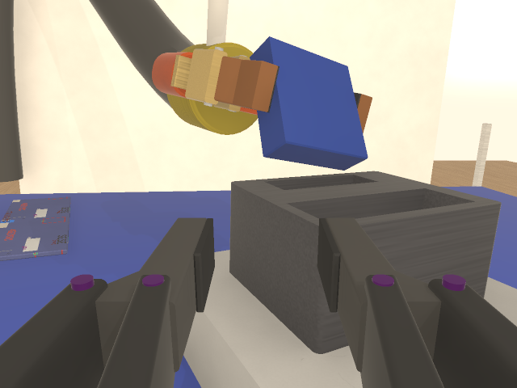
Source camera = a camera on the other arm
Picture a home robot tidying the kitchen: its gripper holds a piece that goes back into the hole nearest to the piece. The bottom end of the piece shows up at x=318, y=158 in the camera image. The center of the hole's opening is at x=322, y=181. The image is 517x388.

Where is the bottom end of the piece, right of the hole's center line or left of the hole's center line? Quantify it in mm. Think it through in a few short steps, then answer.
Leading end at x=318, y=158, hole at x=322, y=181
Gap along the axis ≈ 12.4 mm
Pushed straight in, it lands at x=316, y=181
Its miss has a component of 5.9 px left
Scale that way ≈ 1.87 px/mm
Offset = 5.9 / 1.87 = 3.2 mm
Answer: Left, 3.2 mm
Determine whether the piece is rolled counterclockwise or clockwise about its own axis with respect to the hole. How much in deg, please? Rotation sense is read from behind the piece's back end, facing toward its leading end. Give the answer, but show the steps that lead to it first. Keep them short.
Across its leading end, its midline runs from x=307, y=164 to x=329, y=151
Matched to the hole, that would run from x=309, y=164 to x=327, y=151
So it's rolled about 8° counterclockwise
Answer: Counterclockwise, 8 degrees
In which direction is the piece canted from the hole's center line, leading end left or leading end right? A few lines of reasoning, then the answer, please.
Leading end at x=318, y=158
50 mm back along its center line: x=303, y=78
If it were straight, that would be at x=325, y=59
The difference has a component of 21.6 px left
At about 1.87 px/mm, that's 21.6 / 1.87 = 11.6 mm
Its back end leans asin(11.6 / 50) = 13° that way, so its leading end points right
Answer: Right
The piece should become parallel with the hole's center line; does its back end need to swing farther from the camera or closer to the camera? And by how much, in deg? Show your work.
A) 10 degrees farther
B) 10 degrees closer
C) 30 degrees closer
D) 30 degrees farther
If it were straight, the piece would be seen about 82° from end-on
It's seen about 112° from end-on
Its back end leans 112 - 82 = 30° farther from the camera, so its leading end points closer to the camera
Answer: C
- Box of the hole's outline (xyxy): [263, 174, 378, 190]
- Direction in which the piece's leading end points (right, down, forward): [0.12, 0.94, -0.31]
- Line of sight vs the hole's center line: 78 degrees
